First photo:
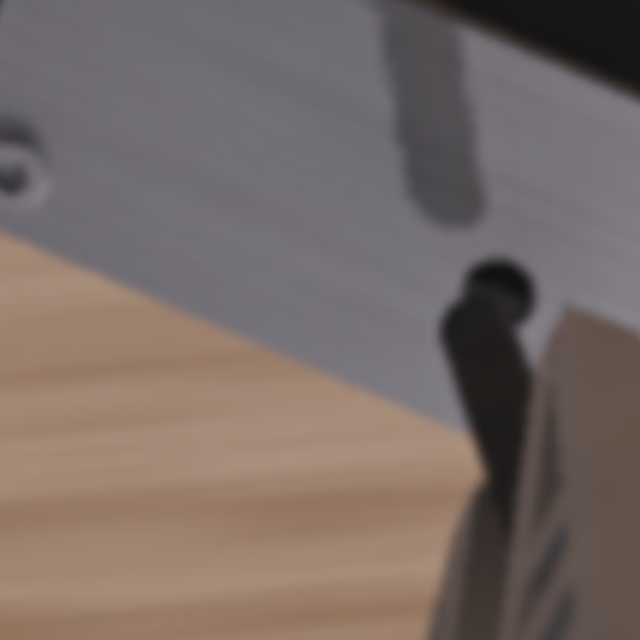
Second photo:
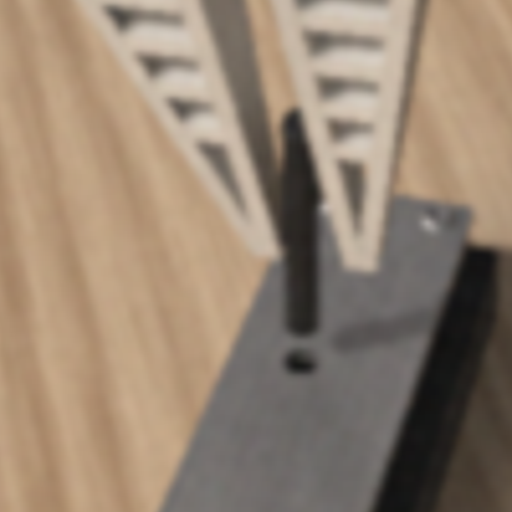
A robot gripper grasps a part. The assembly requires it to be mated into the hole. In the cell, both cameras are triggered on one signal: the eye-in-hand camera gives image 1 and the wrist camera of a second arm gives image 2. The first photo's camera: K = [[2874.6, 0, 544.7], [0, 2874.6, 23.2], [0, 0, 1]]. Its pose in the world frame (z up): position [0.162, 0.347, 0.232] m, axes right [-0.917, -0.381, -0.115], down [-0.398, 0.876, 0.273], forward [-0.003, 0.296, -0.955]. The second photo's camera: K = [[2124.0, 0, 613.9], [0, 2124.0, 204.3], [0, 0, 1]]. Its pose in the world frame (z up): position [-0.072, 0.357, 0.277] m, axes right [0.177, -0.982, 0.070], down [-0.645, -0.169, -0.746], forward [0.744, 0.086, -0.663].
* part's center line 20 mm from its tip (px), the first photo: [515, 439]
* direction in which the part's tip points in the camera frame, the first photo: [-0.16, -0.28, 0.95]
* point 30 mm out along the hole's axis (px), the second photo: [296, 222]
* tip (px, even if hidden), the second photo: [302, 324]
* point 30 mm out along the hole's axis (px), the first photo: [439, 460]
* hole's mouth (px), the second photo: [301, 361]
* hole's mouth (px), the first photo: [498, 294]
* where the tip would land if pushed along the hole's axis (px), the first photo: [488, 289]
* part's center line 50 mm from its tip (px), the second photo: [301, 147]
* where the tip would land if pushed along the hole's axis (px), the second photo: [303, 357]
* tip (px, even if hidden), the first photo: [474, 326]
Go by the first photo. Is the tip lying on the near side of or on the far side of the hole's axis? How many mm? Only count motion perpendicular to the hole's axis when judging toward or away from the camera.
near side, 0.1 mm
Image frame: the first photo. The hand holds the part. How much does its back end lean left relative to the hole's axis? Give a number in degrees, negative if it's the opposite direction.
-15
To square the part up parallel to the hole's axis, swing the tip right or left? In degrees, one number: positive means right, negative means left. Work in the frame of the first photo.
+15
